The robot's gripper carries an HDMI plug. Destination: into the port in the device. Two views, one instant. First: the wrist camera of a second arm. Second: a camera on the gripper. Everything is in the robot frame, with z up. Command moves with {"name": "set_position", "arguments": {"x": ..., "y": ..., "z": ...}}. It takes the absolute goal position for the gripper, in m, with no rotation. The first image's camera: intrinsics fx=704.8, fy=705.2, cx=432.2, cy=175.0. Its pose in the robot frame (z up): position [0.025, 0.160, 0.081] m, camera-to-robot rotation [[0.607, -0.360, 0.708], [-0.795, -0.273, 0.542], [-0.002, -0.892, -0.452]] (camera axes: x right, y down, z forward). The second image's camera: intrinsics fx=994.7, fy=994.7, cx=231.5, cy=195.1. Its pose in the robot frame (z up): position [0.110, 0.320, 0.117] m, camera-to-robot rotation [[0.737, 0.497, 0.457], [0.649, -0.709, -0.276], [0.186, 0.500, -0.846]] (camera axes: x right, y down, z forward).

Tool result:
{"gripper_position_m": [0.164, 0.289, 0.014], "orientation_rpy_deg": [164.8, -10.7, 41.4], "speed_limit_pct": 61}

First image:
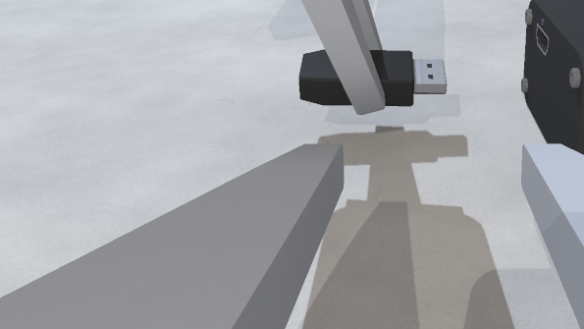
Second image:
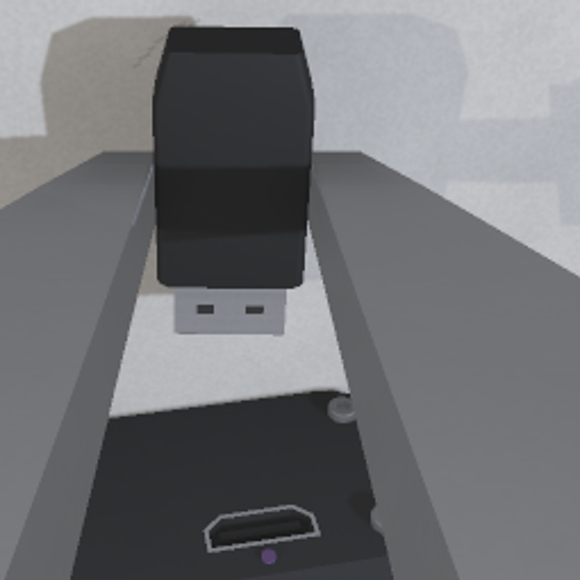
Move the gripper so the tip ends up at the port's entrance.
{"name": "set_position", "arguments": {"x": 0.184, "y": 0.270, "z": 0.024}}
